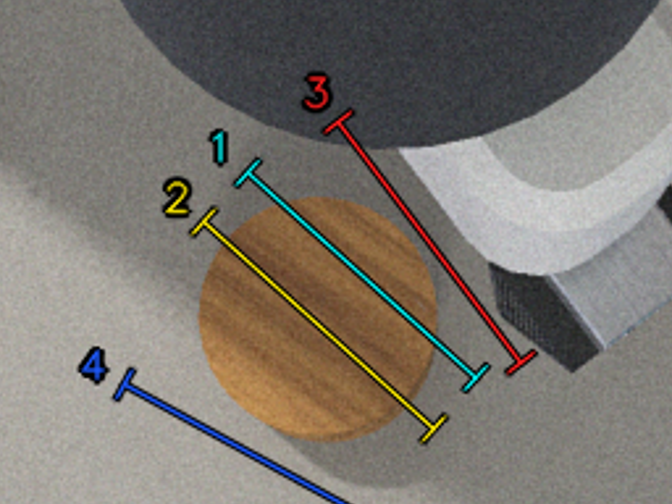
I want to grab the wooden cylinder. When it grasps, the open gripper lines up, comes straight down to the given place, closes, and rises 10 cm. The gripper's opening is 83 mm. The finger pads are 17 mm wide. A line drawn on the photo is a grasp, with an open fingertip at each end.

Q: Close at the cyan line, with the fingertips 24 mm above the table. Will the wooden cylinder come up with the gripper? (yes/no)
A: yes
